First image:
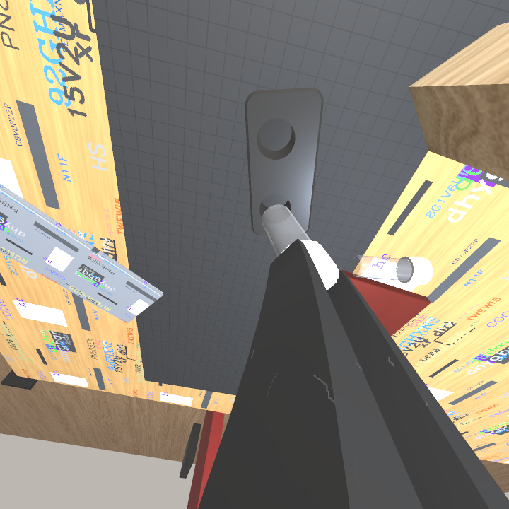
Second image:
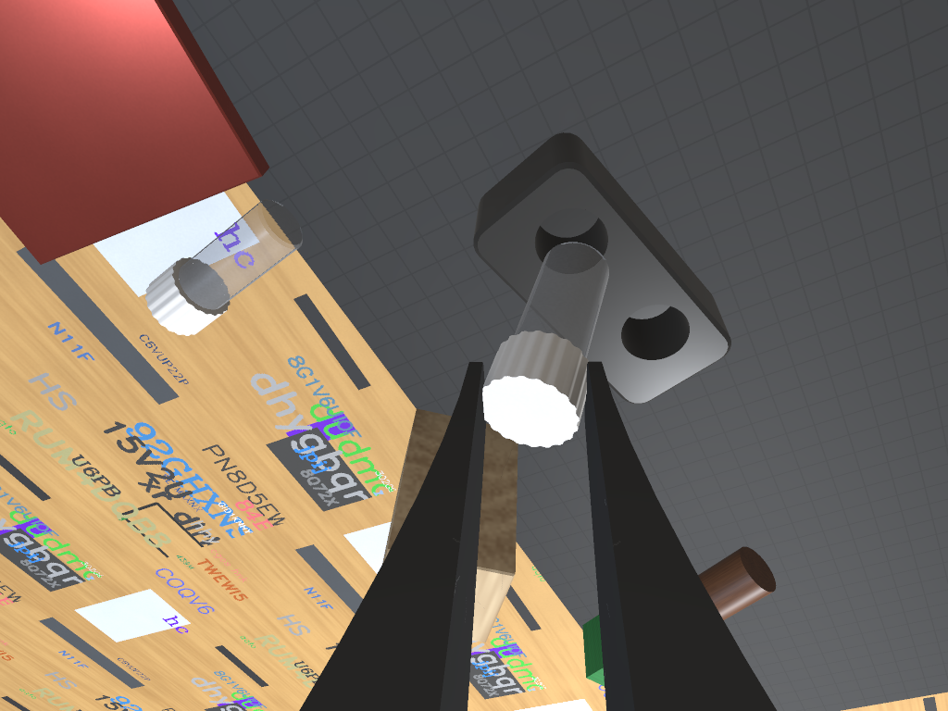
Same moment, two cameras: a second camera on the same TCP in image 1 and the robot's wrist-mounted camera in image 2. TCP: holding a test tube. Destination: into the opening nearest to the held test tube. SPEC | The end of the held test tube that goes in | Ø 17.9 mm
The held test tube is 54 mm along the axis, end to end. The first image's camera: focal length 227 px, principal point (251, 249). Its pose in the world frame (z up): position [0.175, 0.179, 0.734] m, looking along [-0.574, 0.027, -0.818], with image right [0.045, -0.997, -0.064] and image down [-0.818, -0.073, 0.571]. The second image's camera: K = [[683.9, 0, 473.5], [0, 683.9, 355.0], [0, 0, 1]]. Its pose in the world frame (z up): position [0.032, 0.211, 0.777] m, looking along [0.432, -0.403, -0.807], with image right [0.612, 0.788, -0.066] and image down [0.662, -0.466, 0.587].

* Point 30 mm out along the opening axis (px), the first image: (276, 233)
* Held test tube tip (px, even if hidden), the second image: (576, 268)
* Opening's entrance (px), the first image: (275, 209)
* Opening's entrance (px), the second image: (571, 242)
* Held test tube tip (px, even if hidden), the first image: (275, 217)
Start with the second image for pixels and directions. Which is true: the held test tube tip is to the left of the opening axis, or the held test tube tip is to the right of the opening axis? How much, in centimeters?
Right, 0.06 cm
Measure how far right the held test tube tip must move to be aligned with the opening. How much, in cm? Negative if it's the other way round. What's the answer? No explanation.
-0.06
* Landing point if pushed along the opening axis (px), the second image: (573, 245)
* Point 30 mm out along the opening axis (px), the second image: (577, 296)
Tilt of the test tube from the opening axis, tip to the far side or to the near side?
Near side
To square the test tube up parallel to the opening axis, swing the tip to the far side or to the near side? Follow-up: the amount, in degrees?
Far side, 5°
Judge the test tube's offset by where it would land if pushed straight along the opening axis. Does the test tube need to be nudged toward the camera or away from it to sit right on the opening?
Toward it
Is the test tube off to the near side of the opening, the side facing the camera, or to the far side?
far
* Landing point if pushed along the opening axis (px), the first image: (275, 207)
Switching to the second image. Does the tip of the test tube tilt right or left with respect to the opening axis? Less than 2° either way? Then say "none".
Right
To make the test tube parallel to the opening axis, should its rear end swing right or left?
Right
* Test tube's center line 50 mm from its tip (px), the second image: (532, 399)
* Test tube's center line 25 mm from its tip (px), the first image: (289, 241)
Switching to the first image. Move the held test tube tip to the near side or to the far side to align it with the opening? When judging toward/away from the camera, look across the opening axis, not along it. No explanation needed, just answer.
Far side
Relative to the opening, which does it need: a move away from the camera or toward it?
away
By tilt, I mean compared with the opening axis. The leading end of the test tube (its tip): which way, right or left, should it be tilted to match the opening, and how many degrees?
Right, 15°
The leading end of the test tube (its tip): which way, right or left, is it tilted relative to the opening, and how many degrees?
Left, 15°
